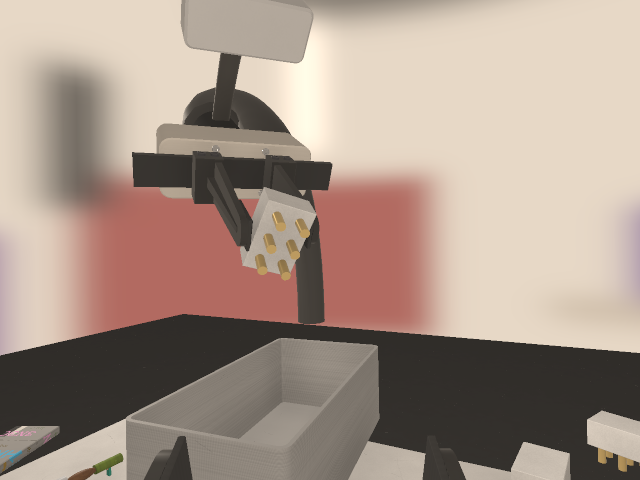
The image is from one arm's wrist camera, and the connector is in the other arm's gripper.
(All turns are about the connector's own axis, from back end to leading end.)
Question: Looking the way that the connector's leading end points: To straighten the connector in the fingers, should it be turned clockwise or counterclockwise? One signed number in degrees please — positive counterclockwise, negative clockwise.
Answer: -14

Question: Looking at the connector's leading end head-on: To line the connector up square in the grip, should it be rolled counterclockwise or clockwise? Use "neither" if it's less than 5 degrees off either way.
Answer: Counterclockwise

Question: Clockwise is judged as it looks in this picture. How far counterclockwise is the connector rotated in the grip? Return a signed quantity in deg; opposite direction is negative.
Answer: -14

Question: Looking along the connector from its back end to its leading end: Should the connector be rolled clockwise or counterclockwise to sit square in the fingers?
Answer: Clockwise
